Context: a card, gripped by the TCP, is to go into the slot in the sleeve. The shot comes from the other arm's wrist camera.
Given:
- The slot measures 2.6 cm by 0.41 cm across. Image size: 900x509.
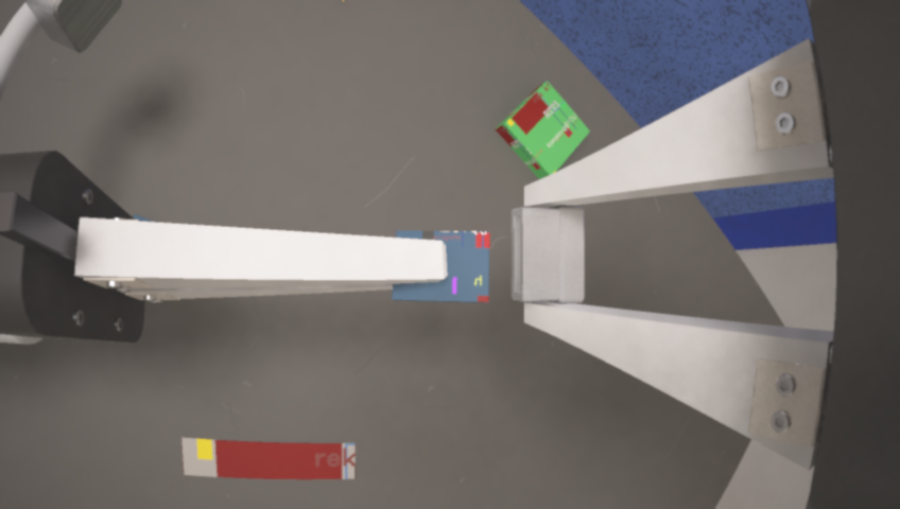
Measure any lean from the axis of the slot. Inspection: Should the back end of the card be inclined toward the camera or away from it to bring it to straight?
The back end should be inclined 22° toward the camera.
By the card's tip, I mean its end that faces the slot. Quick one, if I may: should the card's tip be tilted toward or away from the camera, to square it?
Away
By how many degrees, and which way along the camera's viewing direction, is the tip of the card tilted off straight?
22° toward the camera
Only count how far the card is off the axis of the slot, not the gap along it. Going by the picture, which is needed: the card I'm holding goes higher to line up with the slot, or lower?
higher
